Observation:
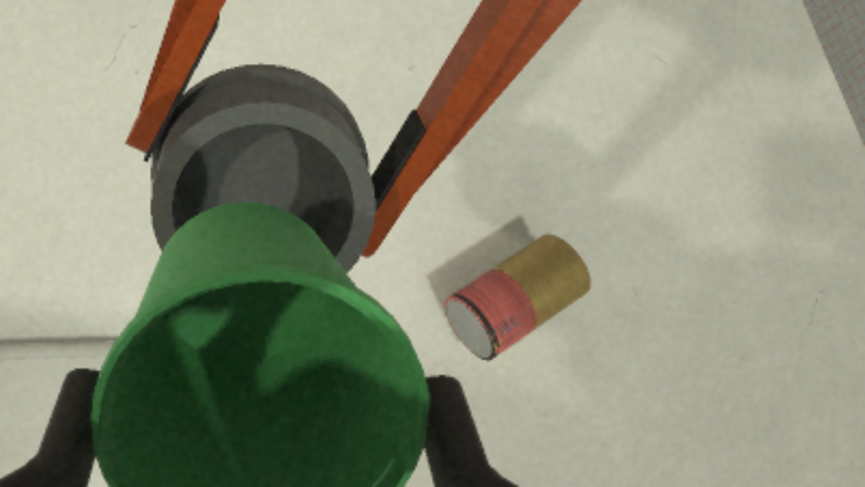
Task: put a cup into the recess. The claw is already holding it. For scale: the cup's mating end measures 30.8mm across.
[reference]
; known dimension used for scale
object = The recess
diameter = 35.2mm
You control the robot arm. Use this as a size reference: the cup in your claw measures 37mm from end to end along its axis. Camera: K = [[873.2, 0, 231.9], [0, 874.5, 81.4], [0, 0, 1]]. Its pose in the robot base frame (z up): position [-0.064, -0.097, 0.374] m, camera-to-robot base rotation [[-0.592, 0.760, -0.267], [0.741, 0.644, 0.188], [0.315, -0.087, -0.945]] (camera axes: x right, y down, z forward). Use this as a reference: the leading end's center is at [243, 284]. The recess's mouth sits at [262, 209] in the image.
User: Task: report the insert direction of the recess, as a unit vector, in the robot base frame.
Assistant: [-0.47, 0.00, -0.88]
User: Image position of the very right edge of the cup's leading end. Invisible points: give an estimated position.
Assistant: [332, 277]
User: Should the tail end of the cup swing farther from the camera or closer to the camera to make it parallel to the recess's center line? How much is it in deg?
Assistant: 0 degrees
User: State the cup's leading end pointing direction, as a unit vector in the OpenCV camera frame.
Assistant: [-0.05, -0.28, 0.96]
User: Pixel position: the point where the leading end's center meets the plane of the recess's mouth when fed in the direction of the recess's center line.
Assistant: [242, 232]
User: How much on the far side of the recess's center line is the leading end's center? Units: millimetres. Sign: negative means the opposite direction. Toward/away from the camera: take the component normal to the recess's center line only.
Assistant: 4
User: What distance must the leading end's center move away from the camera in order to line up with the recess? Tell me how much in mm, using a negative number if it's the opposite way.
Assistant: -4
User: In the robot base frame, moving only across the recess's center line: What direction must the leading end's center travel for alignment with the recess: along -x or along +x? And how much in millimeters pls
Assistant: -x, 5 mm
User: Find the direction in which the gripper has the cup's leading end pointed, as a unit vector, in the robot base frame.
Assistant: [-0.44, -0.04, -0.90]
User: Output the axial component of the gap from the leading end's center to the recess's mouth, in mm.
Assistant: 20 mm
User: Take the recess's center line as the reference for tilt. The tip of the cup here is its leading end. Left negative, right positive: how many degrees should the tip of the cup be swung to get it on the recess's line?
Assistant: 3°
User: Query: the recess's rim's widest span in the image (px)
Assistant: 181 px
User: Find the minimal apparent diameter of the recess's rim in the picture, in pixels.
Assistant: 166 px
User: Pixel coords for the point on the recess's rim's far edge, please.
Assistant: [267, 291]
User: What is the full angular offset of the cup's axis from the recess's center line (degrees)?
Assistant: 3 degrees
